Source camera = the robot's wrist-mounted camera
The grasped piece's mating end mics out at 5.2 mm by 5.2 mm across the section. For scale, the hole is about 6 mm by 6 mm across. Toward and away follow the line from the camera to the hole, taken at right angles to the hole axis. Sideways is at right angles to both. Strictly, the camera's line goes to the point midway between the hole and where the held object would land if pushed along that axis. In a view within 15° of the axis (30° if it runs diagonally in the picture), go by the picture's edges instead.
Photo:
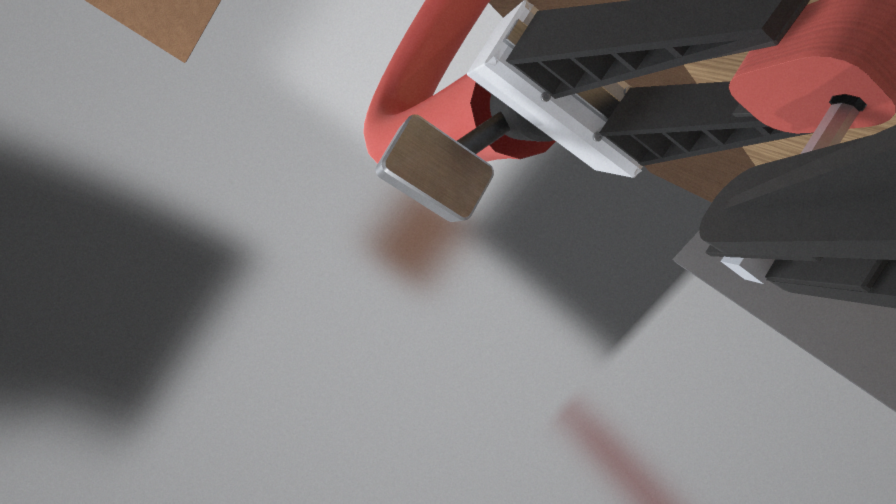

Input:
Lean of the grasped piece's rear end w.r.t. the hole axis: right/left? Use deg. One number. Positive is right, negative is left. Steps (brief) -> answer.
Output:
Tip at (843, 110)
30 mm back along its center line: (770, 227)
If it were straight, that would be at (770, 227)
The difference has a component of 0.4 px left
At about 5.34 px/mm, that's 0.4 / 5.34 = 0.1 mm
Its rear end leans asin(0.1 / 30) = 0° that way
Answer: 0
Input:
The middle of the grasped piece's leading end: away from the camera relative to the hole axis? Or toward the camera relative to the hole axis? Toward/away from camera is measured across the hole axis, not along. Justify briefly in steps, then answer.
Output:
Tip at (843, 110), hole at (847, 103)
Gap along the axis ≈ 0.5 mm
Pushed straight in, it lands at (845, 108)
Its miss has a component of 5.5 px away from the camera
Scale that way ≈ 2.86 px/mm
Offset = 5.5 / 2.86 = 1.9 mm
Answer: Away
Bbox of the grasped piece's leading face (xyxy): [829, 102, 859, 117]
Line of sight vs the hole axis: 58 degrees
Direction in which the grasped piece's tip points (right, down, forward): [0.52, -0.85, -0.02]
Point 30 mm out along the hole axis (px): (772, 223)
